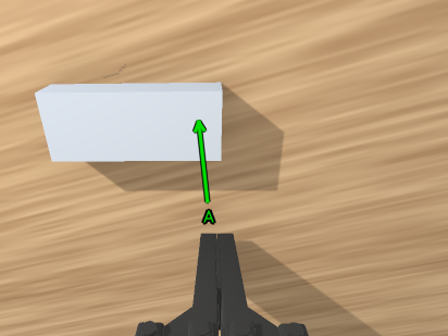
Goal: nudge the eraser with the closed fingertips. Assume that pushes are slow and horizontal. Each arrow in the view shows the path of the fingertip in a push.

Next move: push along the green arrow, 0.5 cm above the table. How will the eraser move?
It slides, and turns counterclockwise by about 30° (seen from above).
